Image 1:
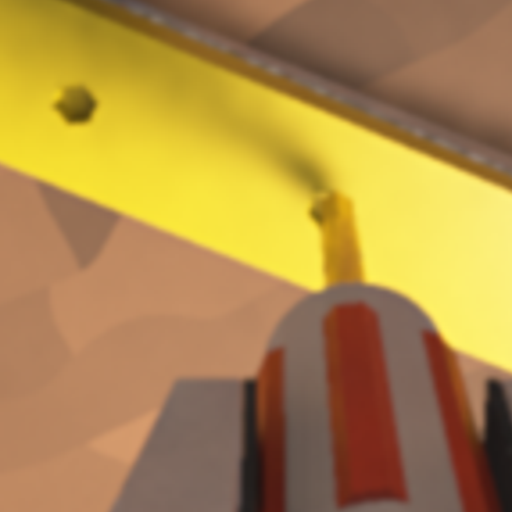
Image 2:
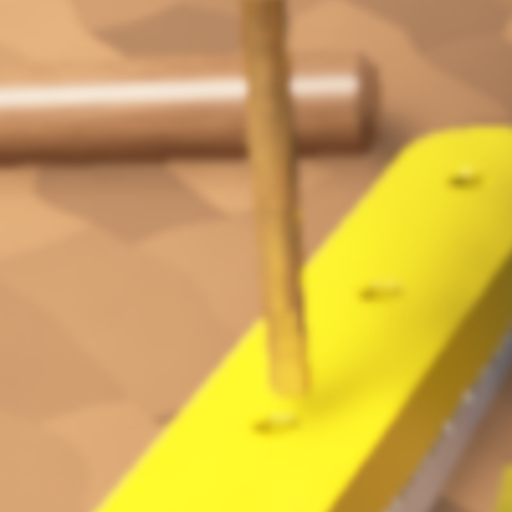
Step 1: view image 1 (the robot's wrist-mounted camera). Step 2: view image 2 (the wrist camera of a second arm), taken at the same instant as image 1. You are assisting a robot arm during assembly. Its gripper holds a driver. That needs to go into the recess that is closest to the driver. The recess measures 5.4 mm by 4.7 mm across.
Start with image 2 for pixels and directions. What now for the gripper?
Roll the driver 23 degrees clockwise, as seen from its tail end. Move the driver 1.9 mm left and 0.7 mm away from the camera. Then push it straight in.
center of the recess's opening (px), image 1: [328, 211]
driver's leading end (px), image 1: [336, 207]
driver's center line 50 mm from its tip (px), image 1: [357, 381]
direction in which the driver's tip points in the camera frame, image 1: [0.00, -0.41, 0.91]
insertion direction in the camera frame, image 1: [0.00, -0.41, 0.91]
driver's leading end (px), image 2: [290, 391]
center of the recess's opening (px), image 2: [274, 425]
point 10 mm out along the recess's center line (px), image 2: [267, 338]
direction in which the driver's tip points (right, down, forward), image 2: [0.07, 0.88, 0.48]
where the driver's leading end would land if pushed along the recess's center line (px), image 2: [292, 427]
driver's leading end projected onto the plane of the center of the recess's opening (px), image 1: [335, 196]
